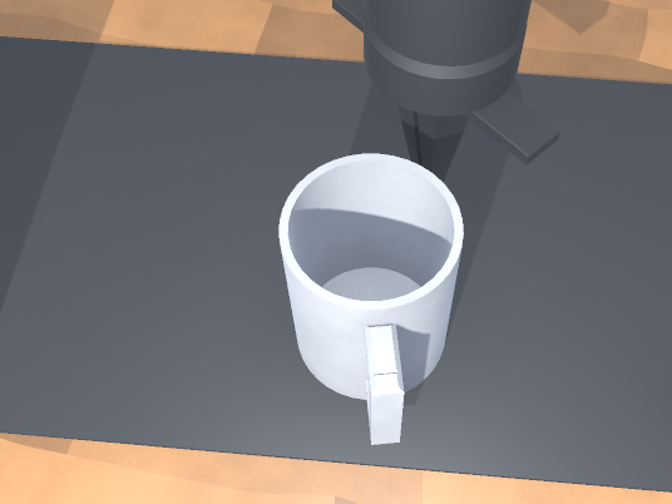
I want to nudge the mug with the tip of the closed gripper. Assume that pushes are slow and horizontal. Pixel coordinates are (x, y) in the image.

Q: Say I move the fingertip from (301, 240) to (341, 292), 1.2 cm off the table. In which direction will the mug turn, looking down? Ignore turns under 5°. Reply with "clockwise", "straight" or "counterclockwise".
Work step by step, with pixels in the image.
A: In the image, it goes mostly down.
The center of mass is at (372, 303). Projected to the push's height, it's at (372, 331).
The push's line passes through the center of mass.
Pushing down, through the center of mass, slides it with almost no turn.
Answer: straight
